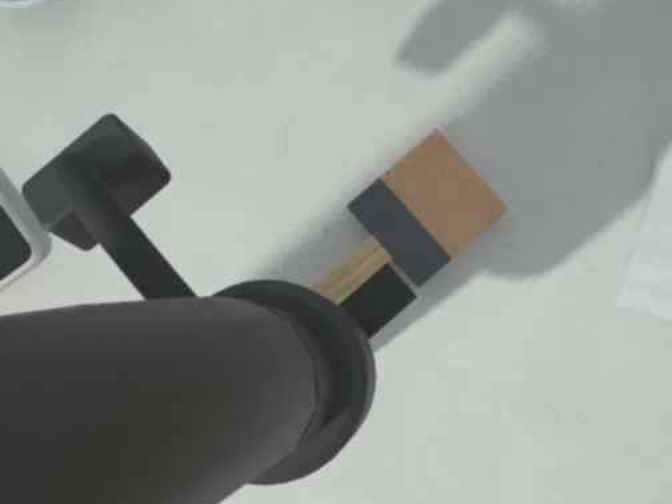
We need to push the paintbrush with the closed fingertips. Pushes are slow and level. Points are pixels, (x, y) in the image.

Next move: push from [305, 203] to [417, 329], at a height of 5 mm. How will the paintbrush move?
It slides, and turns counterclockwise by about 45° (seen from above).
